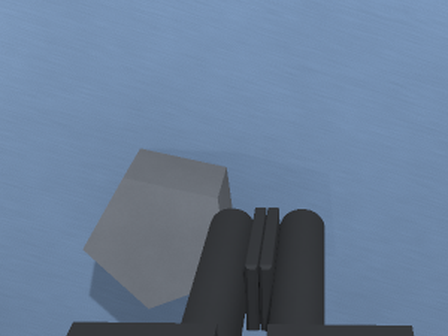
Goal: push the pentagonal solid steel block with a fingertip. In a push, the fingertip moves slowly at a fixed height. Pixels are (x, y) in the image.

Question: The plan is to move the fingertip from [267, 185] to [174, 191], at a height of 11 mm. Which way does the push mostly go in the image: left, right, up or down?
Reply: left

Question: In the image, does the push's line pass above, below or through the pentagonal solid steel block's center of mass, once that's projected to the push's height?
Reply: Above it

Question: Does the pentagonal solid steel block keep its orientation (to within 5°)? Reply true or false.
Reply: false
